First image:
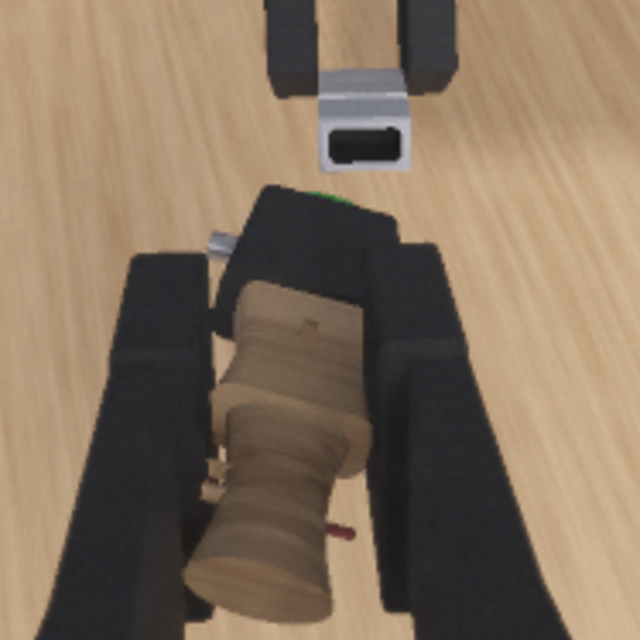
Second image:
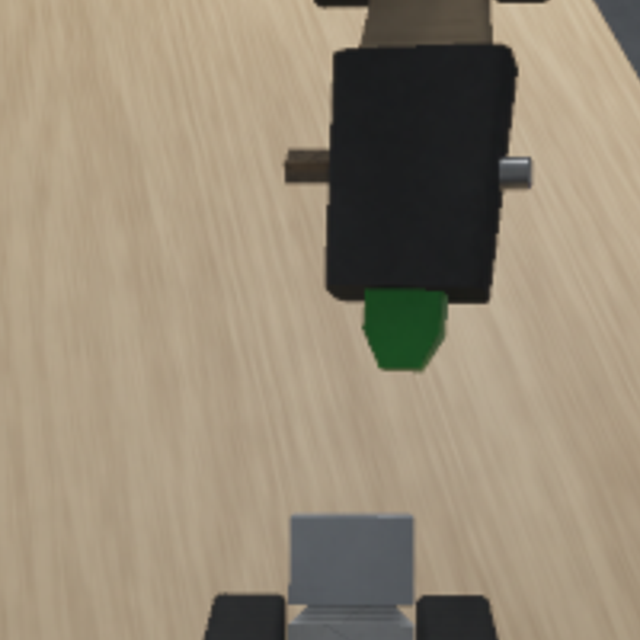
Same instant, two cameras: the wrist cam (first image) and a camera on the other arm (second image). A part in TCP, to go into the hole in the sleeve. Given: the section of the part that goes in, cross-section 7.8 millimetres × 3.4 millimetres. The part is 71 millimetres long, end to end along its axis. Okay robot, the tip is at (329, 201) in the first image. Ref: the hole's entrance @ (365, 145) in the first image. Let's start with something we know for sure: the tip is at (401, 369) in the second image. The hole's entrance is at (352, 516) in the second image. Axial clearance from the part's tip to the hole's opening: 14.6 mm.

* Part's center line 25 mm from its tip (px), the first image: (312, 295)
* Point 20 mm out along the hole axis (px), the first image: (370, 205)
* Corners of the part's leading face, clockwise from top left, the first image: (313, 190), (348, 199), (344, 213), (309, 204)
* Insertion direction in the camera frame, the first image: [0.01, -0.32, 0.95]
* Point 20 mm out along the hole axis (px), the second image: (353, 311)
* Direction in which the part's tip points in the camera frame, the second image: [-0.08, 0.99, -0.08]
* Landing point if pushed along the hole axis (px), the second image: (400, 517)
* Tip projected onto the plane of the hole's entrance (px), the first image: (328, 159)

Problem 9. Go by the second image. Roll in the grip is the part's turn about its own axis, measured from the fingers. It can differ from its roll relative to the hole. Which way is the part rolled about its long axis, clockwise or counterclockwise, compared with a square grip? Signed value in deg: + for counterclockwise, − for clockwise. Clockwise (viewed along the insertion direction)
-16

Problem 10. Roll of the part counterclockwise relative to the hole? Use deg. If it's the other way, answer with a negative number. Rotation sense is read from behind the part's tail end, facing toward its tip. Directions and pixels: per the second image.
-16

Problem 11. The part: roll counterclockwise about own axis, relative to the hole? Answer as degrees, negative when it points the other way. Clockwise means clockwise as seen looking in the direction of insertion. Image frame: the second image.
-16

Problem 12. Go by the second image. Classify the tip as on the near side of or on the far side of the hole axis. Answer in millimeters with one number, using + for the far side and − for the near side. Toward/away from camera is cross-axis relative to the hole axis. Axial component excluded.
2

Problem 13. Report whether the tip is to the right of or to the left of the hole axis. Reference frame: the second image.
Right

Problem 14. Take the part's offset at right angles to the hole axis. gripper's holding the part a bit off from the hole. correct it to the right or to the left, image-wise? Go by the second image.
to the left

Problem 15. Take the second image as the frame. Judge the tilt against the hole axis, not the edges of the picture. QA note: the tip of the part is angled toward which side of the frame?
Left

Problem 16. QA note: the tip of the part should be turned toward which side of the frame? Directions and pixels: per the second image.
Right

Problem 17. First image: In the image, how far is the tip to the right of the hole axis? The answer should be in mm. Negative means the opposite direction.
-5

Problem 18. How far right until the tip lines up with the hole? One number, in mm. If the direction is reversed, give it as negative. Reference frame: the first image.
5
